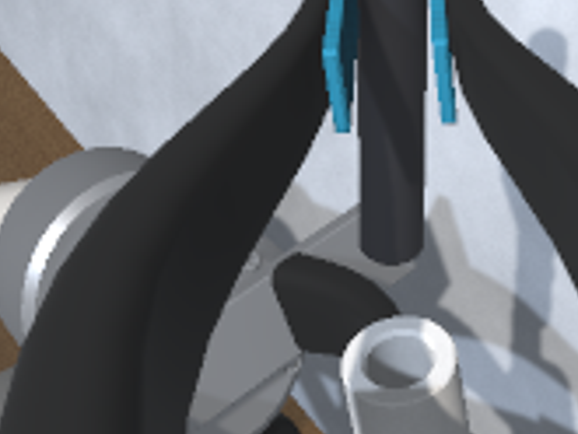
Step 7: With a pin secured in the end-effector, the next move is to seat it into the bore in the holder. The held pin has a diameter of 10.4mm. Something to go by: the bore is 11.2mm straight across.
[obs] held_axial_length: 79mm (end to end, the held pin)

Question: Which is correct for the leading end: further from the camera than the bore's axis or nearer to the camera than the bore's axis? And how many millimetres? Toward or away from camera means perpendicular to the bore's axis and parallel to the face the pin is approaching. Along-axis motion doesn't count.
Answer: further, 4 mm
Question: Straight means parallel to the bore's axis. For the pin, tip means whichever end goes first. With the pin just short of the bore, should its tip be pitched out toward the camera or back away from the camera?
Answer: Out toward the camera
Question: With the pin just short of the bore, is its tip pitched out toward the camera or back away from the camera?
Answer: Back away from the camera
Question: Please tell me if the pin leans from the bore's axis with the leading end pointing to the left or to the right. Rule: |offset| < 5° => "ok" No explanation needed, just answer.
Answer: left
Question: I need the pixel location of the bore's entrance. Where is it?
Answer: [398, 357]
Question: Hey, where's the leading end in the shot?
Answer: [391, 248]
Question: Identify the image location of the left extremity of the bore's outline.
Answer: [364, 364]
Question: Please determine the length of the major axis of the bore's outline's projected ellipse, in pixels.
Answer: 69 px
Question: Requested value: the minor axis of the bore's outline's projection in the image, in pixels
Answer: 52 px
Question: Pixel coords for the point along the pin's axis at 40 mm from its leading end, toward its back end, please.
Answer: [392, 27]
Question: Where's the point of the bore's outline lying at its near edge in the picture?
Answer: [403, 383]
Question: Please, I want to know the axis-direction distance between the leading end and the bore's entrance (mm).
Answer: 18 mm
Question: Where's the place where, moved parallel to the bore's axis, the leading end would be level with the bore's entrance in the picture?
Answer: [407, 338]
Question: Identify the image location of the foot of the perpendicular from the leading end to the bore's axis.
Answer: [381, 266]
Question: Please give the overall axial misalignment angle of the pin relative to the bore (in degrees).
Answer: 9.1°
